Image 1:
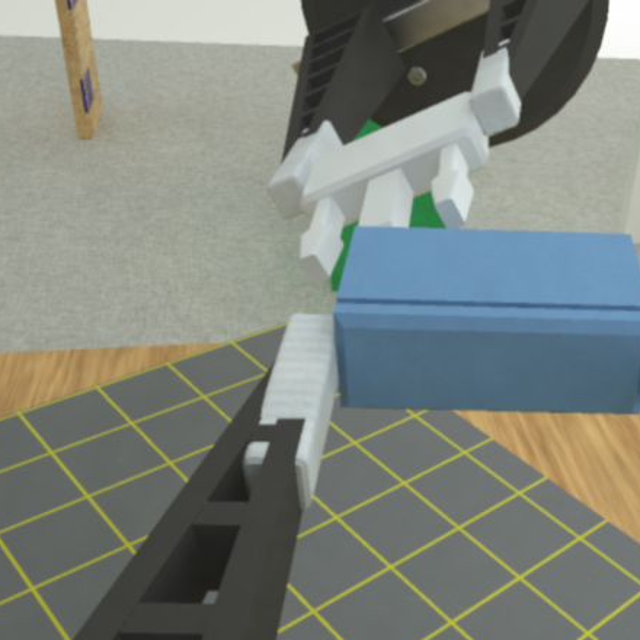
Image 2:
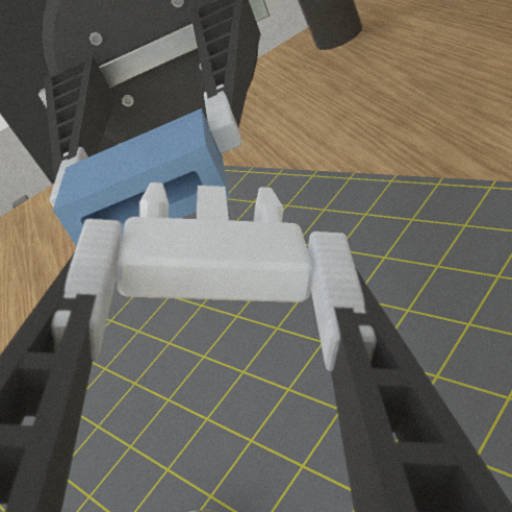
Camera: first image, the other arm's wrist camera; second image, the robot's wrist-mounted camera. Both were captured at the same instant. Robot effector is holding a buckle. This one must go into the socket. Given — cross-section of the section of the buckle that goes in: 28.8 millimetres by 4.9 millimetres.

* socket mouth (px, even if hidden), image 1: (491, 274)
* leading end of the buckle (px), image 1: (380, 242)
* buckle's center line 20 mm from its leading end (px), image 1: (392, 180)
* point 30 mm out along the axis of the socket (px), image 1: (490, 188)
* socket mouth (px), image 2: (141, 204)
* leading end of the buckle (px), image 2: (210, 195)
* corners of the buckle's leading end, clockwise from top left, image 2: (149, 182), (272, 187), (270, 208), (149, 203)
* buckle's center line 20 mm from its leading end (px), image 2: (213, 240)
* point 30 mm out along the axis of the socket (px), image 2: (136, 279)
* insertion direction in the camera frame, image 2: [-0.07, -0.57, 0.82]
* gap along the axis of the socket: 9.1 mm
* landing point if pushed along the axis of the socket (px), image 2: (208, 176)
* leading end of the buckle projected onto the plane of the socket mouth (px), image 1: (374, 271)
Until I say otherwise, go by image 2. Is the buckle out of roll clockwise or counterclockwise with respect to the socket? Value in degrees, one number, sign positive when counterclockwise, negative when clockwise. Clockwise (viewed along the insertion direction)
-26
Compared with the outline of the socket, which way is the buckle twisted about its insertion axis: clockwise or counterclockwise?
It's twisted clockwise.
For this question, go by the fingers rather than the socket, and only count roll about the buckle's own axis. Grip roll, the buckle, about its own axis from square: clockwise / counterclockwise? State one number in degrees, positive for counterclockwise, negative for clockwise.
0
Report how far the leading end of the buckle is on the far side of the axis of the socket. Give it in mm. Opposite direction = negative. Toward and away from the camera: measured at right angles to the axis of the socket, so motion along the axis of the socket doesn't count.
-6.6
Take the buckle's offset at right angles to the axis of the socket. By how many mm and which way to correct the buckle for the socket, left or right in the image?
15.2 mm left
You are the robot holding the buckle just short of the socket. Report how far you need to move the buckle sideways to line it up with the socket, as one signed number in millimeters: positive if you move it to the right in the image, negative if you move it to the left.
-15.2 mm
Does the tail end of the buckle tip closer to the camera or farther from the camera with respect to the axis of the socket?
closer
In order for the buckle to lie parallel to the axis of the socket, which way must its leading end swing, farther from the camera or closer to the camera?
closer
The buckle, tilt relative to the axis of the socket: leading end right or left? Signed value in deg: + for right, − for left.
+2
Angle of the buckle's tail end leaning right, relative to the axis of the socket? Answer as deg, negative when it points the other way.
-2
